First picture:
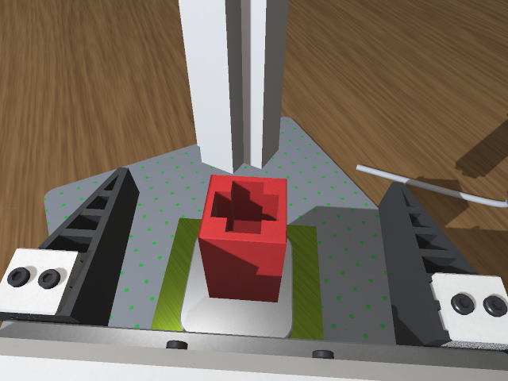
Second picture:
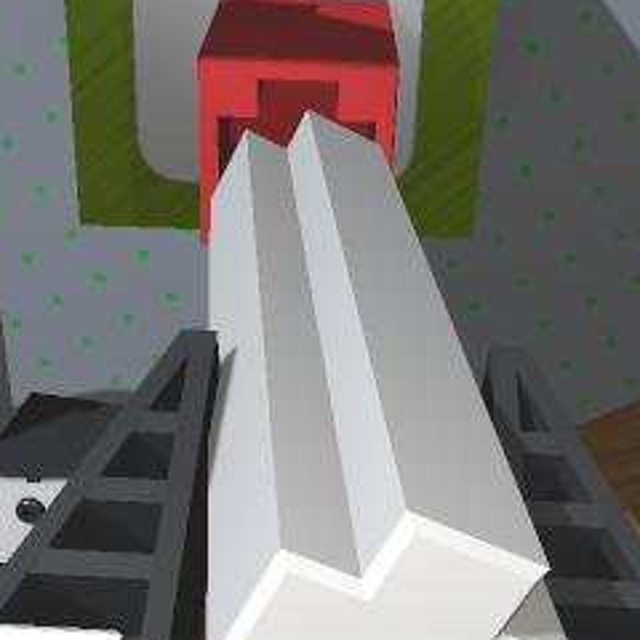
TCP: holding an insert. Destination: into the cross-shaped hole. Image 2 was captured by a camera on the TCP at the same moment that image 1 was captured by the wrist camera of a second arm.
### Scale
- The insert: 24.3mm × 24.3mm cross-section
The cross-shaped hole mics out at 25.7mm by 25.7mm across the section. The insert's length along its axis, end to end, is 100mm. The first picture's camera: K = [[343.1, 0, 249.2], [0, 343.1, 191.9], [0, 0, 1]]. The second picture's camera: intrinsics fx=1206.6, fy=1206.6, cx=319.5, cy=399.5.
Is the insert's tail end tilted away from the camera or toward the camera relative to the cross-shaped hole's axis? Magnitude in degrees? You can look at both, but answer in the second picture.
toward, 1°
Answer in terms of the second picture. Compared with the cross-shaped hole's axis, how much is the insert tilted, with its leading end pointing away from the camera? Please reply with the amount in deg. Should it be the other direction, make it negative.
1
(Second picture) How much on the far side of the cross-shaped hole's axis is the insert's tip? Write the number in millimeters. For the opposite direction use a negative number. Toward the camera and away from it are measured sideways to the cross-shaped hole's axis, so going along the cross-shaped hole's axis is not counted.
-2.8
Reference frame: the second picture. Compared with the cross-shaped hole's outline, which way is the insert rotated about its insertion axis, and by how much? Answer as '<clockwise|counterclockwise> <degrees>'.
clockwise 26
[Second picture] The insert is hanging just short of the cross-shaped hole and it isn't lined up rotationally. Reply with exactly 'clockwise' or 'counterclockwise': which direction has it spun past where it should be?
clockwise
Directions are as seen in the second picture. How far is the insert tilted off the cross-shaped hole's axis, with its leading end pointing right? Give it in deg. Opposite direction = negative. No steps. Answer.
-5
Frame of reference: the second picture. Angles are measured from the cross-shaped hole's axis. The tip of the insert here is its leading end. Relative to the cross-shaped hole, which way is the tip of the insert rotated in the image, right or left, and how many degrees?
Left, 5 degrees
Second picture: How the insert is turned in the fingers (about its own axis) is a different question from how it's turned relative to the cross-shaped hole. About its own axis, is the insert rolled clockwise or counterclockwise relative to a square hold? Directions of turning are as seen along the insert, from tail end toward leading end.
clockwise
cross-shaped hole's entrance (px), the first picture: (245, 205)
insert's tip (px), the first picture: (237, 149)
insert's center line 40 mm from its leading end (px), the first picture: (233, 21)
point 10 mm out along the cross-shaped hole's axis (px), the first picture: (245, 188)
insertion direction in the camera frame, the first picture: [0.00, 0.66, 0.75]
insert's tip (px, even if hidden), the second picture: (304, 200)
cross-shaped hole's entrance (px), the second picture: (296, 157)
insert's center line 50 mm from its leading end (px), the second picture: (334, 357)
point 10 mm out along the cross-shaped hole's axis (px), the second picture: (294, 178)
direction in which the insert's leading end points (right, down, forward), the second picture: [-0.08, -0.48, 0.87]
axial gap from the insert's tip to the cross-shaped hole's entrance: 26.9 mm
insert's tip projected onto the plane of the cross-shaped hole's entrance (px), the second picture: (307, 142)
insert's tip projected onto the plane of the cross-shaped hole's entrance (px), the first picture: (239, 201)
